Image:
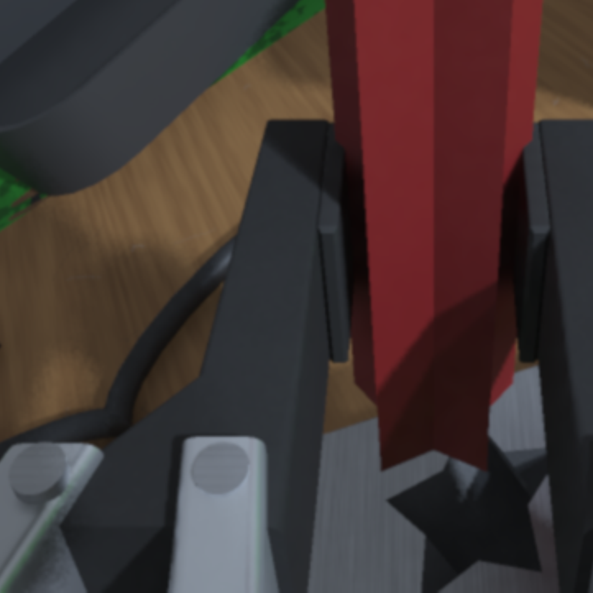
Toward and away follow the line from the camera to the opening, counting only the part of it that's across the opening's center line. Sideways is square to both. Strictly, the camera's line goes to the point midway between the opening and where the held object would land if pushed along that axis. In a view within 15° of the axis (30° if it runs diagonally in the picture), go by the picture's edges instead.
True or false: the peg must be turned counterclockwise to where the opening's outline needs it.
True
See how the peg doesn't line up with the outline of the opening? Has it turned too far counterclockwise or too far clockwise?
clockwise
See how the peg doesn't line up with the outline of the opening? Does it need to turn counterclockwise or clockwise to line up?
counterclockwise
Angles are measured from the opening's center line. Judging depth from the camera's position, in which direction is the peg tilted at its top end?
Toward the camera's position
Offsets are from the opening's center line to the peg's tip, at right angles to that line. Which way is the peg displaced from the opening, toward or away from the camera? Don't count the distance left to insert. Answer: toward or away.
away
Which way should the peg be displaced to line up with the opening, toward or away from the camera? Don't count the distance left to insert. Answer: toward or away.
toward
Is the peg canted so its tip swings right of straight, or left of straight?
Left
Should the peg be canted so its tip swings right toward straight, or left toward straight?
Right
